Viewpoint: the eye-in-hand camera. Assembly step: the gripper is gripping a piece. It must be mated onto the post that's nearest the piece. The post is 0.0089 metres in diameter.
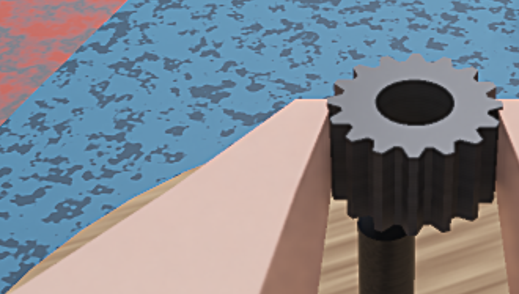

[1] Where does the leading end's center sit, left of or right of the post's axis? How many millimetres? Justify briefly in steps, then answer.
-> Leading end at [413, 178], post at [386, 221]
Gap along the axis ≈ 7.1 mm
Pushed straight on, it lands at [413, 214]
Its miss has a component of 27.1 px right
Scale that way ≈ 6.5 px/mm
Offset = 27.1 / 6.5 = 4.2 mm
Answer: 4.2 mm right
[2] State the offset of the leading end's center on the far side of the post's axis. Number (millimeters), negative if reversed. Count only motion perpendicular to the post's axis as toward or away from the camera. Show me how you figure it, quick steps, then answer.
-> Leading end at [413, 178], post at [386, 221]
Gap along the axis ≈ 7.1 mm
Pushed straight on, it lands at [413, 214]
Its miss has a component of 6.7 px farther from the camera
Scale that way ≈ 4.28 px/mm
Offset = 6.7 / 4.28 = 1.6 mm
Answer: 1.6
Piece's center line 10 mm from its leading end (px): [414, 124]
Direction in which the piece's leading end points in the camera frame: [-0.01, 0.87, 0.49]
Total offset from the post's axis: 4.5 mm
